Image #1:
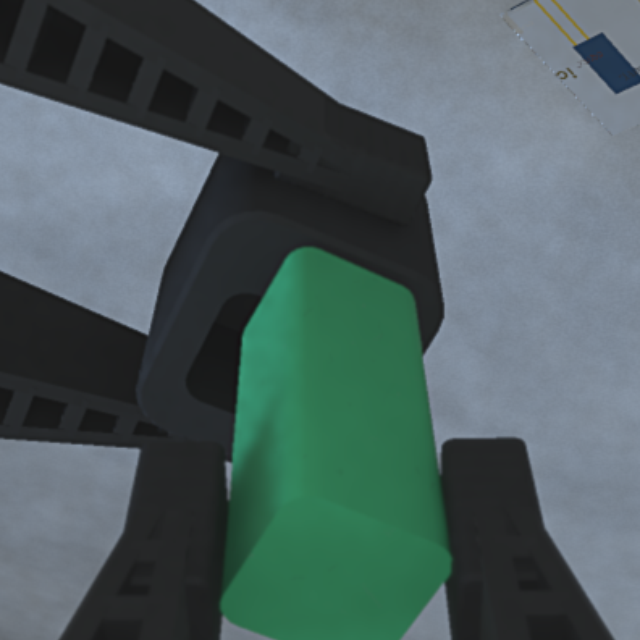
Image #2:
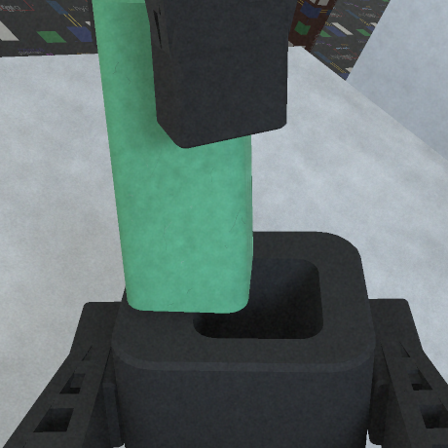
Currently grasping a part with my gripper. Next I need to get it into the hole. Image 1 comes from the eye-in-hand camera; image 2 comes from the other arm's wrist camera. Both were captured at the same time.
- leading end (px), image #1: (328, 321)
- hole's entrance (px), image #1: (269, 365)
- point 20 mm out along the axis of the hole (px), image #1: (263, 456)
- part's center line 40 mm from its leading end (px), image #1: (333, 521)
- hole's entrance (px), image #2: (258, 295)
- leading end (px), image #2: (192, 273)
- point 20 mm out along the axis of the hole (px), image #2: (258, 191)
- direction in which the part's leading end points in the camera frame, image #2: [0.02, 0.89, 0.46]
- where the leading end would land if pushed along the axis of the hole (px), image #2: (193, 279)
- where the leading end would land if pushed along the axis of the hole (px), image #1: (328, 316)
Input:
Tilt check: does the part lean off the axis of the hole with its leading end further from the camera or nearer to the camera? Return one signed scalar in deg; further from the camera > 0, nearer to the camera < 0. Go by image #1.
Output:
0
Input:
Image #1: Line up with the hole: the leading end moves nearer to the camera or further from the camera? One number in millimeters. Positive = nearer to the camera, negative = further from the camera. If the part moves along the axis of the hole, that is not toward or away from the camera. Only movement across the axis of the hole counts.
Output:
-8.7
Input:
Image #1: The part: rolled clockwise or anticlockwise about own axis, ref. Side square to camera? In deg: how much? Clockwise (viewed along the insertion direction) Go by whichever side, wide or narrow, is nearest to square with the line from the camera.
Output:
clockwise, 29 deg
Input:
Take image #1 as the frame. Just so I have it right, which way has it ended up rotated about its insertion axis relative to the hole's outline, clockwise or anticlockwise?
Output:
Clockwise
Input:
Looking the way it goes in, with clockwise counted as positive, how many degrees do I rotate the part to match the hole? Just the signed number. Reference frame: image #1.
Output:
-2
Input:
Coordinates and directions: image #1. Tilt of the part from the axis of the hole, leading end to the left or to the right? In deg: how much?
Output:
left, 1 deg
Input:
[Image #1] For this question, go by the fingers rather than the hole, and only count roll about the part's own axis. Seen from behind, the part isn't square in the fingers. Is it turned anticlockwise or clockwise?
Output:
clockwise
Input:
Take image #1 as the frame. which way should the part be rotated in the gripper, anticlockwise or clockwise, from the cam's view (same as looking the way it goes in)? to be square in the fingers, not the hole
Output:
anticlockwise
